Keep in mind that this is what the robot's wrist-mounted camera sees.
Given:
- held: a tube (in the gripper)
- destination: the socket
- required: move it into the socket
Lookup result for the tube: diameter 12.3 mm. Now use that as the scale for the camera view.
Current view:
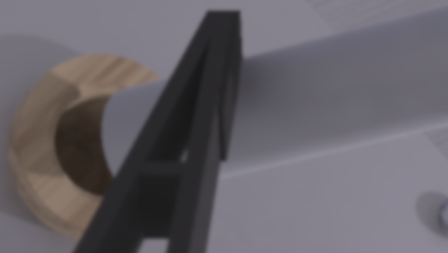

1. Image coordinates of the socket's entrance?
[108, 141]
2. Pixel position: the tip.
[134, 142]
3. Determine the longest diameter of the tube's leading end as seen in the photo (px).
109
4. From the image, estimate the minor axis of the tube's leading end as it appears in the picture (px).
60
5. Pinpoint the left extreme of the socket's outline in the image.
[57, 131]
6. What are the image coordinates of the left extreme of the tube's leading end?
[102, 122]
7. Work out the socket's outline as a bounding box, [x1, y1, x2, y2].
[57, 90, 158, 194]
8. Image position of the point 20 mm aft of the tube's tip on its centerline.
[285, 104]
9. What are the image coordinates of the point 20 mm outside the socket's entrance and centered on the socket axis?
[175, 82]
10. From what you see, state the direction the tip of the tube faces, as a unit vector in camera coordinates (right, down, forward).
[-0.89, 0.28, 0.36]
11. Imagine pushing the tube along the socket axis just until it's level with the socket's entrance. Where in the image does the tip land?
[118, 155]
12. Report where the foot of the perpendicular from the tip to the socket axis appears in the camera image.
[124, 128]
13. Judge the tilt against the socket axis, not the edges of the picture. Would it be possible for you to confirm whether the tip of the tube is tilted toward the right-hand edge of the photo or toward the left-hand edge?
It is tilted toward the left-hand edge.
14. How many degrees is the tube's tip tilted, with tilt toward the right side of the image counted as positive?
-33°
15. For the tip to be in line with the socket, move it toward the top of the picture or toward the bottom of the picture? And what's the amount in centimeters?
0.14 cm up
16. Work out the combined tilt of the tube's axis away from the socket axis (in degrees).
34
